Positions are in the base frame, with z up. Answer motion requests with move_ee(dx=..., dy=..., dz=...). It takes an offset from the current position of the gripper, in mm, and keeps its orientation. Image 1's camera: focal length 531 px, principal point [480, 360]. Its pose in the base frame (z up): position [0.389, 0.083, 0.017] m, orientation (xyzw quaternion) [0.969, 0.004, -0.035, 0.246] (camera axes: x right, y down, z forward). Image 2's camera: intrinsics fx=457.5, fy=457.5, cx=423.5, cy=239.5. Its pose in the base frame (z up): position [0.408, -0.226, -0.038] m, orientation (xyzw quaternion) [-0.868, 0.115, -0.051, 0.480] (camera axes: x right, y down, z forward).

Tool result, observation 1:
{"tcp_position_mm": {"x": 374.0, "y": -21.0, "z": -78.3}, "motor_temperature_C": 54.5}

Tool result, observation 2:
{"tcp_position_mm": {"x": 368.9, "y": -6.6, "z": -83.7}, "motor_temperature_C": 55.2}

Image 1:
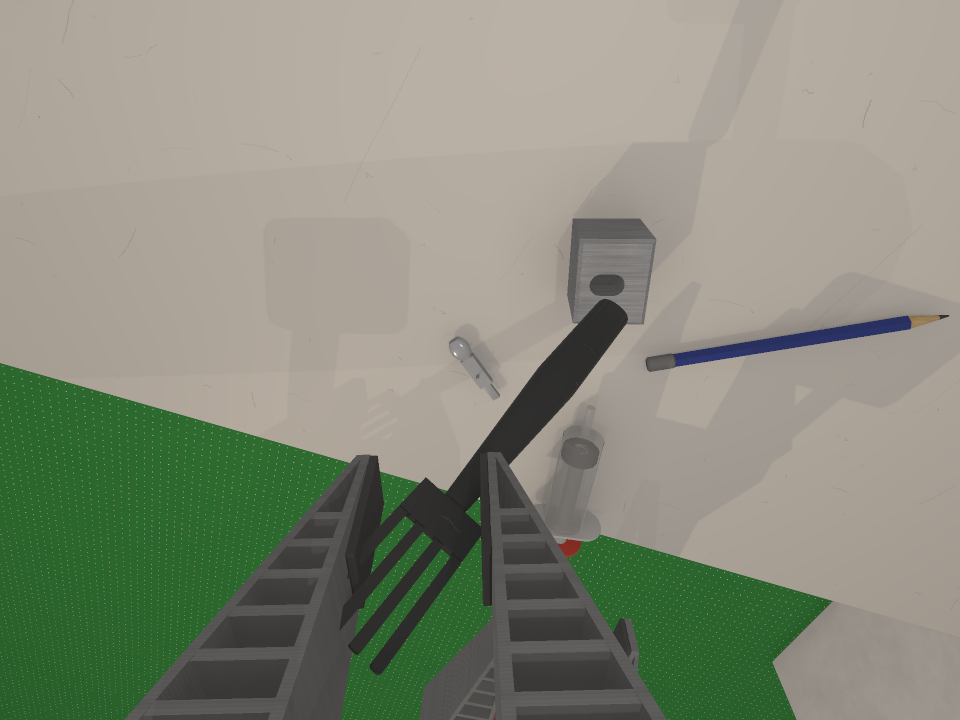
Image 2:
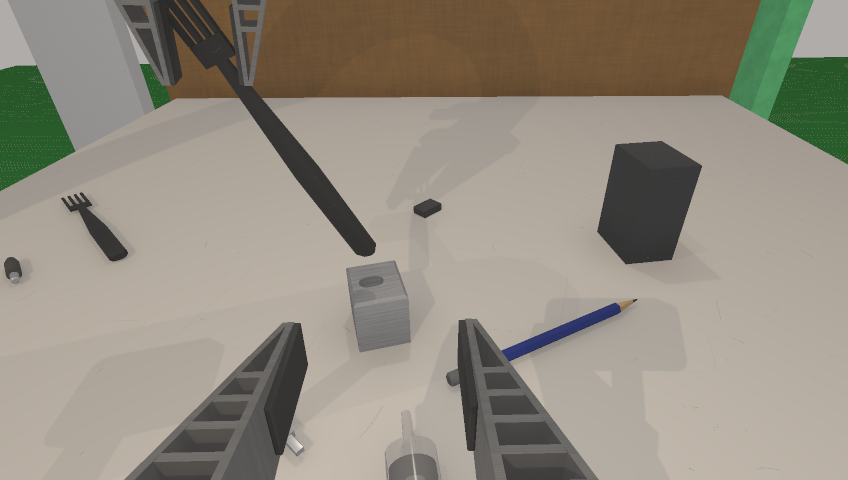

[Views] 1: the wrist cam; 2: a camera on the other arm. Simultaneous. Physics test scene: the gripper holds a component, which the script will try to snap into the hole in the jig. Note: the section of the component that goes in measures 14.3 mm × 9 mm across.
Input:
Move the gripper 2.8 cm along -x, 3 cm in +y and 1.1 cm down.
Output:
move_ee(dx=-28.0, dy=30.0, dz=-11.0)
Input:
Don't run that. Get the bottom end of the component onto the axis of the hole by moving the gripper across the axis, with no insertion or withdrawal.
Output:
move_ee(dx=-0.2, dy=2.1, dz=0.0)
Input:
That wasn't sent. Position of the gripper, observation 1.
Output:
{"x": 374.0, "y": -21.0, "z": -78.3}
